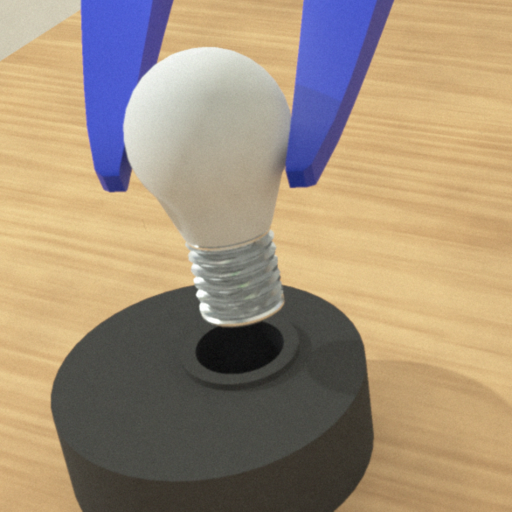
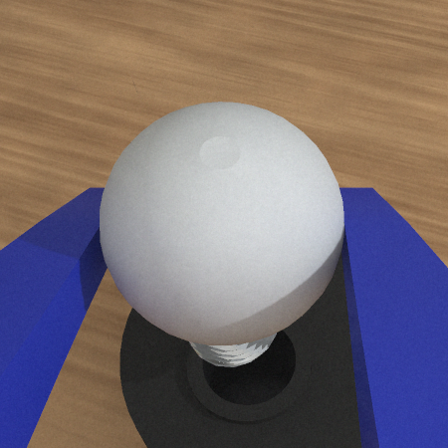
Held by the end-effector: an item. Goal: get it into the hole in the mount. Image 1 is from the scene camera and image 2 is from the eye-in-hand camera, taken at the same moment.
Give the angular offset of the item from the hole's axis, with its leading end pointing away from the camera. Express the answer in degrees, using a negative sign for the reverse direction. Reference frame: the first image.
-10

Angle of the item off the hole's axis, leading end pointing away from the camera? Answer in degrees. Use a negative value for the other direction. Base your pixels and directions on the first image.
-10

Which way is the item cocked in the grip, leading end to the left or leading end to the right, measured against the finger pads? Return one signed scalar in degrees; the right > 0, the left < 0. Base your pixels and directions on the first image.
+4

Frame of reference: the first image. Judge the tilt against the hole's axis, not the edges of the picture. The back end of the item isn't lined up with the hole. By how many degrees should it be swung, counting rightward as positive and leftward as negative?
+2°

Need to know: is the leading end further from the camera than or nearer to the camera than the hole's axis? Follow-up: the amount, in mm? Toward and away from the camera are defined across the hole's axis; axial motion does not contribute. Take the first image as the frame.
nearer, 4.1 mm

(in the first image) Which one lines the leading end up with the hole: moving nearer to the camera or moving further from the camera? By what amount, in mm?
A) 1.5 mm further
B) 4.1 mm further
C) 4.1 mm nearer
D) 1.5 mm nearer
B

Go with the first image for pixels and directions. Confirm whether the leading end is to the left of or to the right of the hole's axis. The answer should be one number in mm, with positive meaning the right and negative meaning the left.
+3.0

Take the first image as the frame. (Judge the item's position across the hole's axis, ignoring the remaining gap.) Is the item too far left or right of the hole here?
right
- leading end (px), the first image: (243, 308)
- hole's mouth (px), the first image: (239, 346)
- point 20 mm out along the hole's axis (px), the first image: (230, 292)
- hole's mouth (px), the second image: (249, 359)
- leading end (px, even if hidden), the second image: (231, 322)
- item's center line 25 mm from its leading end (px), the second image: (229, 285)
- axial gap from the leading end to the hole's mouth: 16.4 mm
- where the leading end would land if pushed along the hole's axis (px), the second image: (236, 350)
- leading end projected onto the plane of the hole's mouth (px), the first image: (250, 352)

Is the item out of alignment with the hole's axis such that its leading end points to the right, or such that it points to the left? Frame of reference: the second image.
left

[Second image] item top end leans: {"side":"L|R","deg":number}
{"side":"R","deg":2}
